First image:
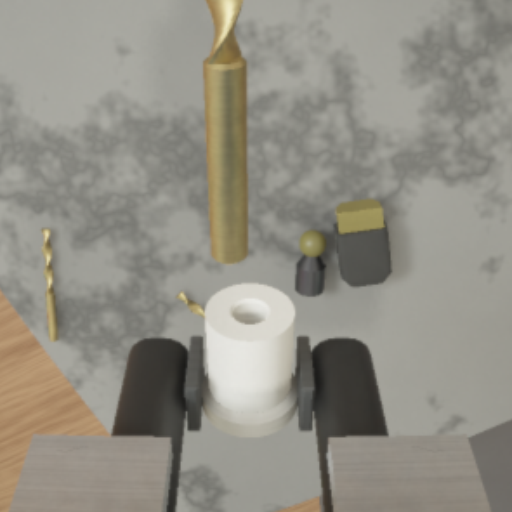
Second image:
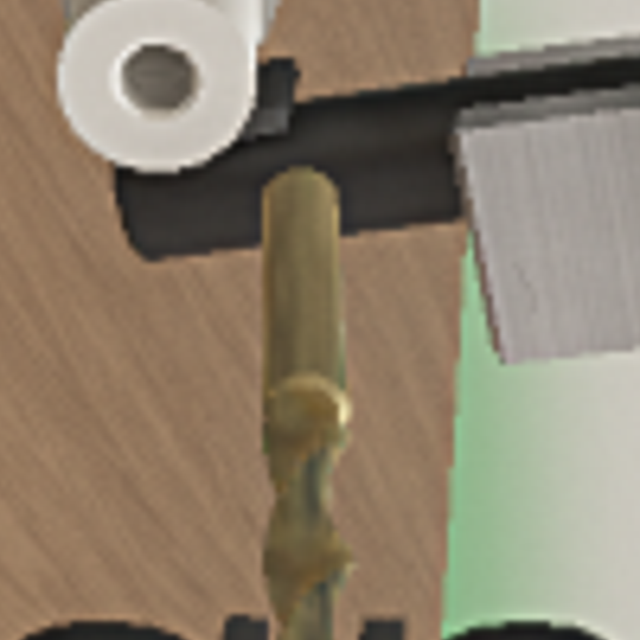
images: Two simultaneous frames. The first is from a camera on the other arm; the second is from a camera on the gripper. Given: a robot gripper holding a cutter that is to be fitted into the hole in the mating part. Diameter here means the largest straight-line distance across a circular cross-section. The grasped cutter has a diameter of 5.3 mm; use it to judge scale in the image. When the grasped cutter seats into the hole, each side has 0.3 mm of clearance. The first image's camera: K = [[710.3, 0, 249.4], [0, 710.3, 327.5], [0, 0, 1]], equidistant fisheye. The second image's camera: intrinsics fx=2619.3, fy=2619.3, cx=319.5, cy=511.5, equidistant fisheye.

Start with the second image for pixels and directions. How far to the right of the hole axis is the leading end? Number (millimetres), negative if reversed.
11.2
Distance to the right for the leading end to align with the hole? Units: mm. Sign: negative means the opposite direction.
-11.2
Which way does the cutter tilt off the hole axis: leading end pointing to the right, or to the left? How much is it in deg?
left, 1°
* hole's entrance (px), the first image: x=249, y=311
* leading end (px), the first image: x=229, y=255
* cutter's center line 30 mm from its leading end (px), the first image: x=224, y=54
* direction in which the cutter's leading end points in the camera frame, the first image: [0.00, 0.74, 0.67]
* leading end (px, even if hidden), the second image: x=299, y=199
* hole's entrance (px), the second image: x=156, y=81
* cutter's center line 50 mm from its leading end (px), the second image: x=311, y=610
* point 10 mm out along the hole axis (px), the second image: x=148, y=135
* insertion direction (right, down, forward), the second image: [0.00, -0.55, 0.84]
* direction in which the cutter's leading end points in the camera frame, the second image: [-0.02, -0.55, 0.84]
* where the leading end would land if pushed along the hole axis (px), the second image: x=301, y=87
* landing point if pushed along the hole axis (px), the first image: x=232, y=355
